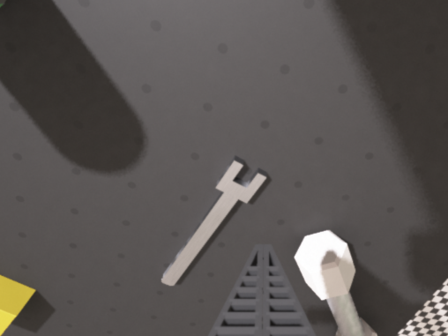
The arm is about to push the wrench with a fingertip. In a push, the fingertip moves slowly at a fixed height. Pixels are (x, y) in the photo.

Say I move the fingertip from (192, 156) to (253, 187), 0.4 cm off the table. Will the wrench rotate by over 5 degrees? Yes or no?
Yes
